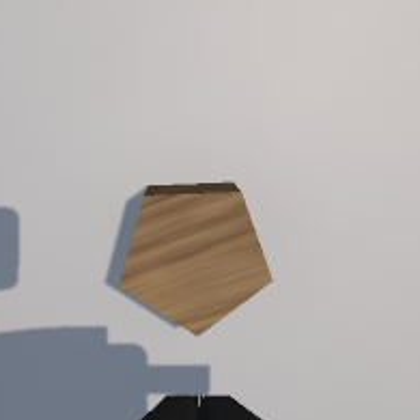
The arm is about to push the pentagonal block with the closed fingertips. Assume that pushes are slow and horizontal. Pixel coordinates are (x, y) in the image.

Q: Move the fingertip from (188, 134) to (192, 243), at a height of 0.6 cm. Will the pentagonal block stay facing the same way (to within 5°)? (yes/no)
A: yes
